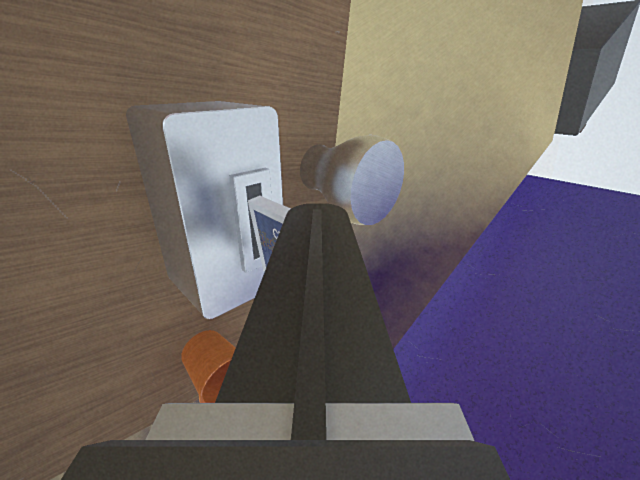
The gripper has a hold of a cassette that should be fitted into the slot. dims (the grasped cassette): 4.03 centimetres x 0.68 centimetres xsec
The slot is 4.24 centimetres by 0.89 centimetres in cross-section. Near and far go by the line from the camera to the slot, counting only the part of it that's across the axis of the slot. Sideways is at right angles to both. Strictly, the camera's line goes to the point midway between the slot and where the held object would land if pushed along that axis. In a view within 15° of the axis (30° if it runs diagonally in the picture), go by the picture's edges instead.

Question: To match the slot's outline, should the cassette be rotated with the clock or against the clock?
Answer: with
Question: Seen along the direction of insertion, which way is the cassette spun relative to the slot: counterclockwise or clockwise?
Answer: It's spun counterclockwise.
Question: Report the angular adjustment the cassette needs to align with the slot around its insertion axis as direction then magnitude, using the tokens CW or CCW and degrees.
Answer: CW 6
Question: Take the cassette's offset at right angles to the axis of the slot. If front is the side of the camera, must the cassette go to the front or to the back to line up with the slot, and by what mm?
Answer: To the back, 4 mm.
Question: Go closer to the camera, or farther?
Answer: Farther.
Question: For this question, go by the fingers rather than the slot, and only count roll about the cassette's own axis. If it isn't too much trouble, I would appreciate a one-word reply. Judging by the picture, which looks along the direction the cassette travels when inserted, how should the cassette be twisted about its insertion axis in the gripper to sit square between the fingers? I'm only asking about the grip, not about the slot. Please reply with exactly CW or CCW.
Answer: CW
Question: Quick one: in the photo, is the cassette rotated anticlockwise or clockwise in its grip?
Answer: It's rotated anticlockwise in its grip.
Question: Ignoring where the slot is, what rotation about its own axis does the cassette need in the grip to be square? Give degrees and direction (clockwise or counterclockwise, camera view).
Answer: 6° clockwise
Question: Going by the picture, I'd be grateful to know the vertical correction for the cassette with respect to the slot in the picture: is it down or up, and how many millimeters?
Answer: Up, 4 mm
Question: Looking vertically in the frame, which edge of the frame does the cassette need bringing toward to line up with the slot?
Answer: The top edge
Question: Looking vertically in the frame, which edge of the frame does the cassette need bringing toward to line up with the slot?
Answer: The top edge
